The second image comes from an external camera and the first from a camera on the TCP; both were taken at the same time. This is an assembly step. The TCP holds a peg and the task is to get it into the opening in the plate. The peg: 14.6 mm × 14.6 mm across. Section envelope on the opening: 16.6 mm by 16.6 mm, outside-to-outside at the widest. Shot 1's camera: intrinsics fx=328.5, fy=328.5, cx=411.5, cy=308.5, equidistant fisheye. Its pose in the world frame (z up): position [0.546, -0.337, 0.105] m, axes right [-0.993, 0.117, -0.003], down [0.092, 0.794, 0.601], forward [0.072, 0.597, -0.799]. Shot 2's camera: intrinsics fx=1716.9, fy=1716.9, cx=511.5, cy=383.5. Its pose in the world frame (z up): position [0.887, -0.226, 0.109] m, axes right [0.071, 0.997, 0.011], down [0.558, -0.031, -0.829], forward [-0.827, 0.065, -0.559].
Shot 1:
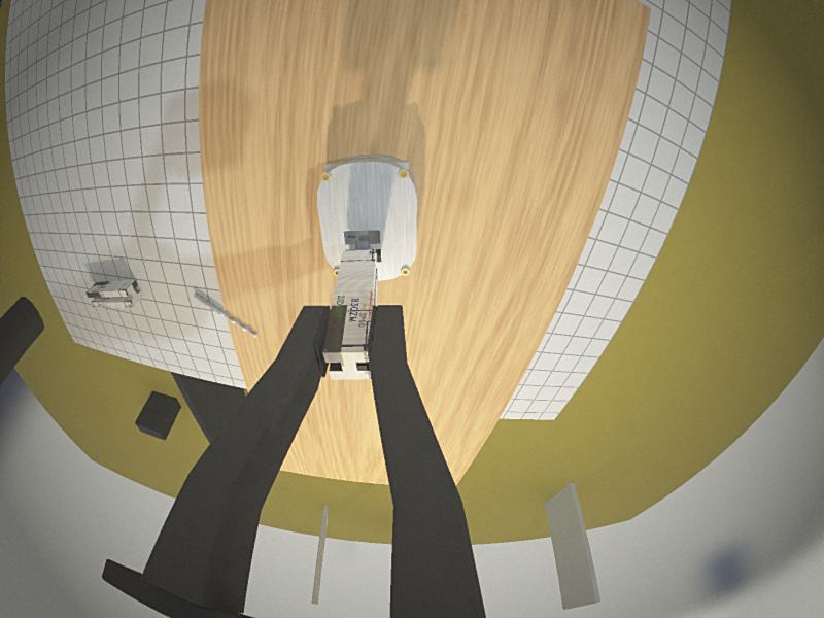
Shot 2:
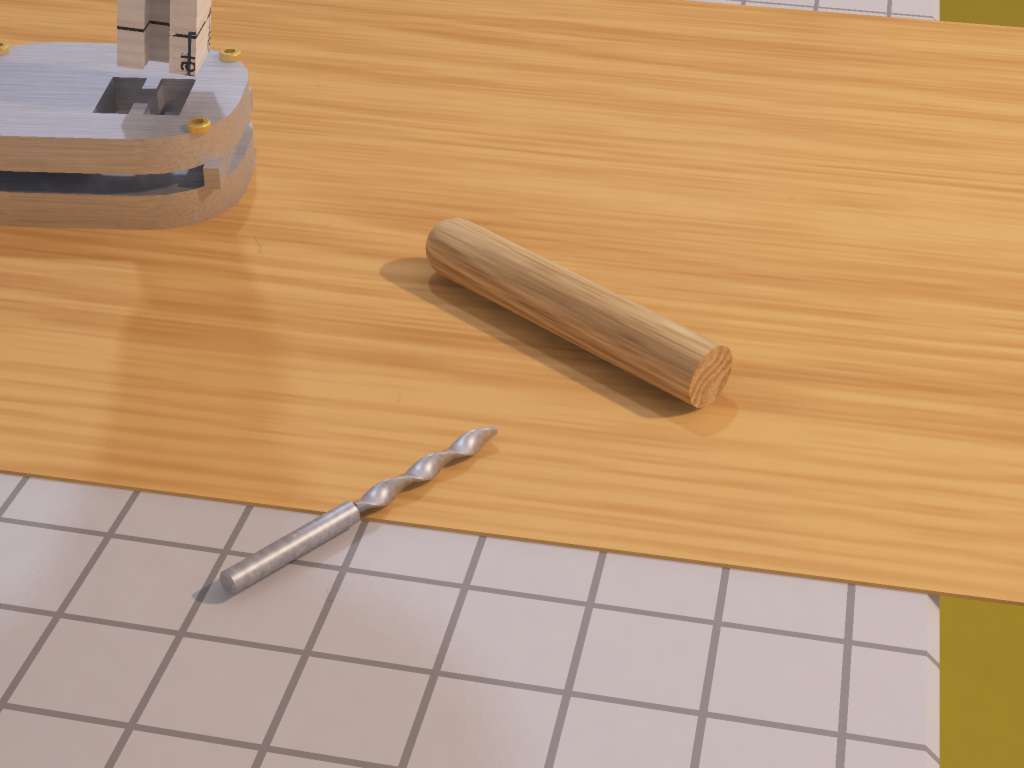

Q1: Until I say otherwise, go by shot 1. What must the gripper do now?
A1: Tilt the peg's tail end 5° left and 5° toward the camera, pivoting on its tip. Shift the peg 1.3 mm left and 4.4 mm toward the camera. Then push it straight in.
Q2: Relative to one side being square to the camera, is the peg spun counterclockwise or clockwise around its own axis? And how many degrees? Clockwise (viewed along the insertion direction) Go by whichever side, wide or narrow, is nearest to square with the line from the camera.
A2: counterclockwise, 12°
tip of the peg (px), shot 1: [360, 263]
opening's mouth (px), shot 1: [362, 246]
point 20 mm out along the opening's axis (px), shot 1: [356, 268]
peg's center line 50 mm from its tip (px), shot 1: [350, 350]
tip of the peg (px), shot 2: [164, 57]
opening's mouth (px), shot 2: [145, 95]
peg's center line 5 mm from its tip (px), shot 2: [164, 32]
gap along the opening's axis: 8.1 mm
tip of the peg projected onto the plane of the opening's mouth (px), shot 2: [168, 96]
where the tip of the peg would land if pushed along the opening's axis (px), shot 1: [363, 255]
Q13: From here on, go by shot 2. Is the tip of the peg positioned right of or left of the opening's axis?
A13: right
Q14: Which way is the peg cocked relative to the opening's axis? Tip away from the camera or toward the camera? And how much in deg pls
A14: toward, 1°
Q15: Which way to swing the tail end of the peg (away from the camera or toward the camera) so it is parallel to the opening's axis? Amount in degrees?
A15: toward, 1°
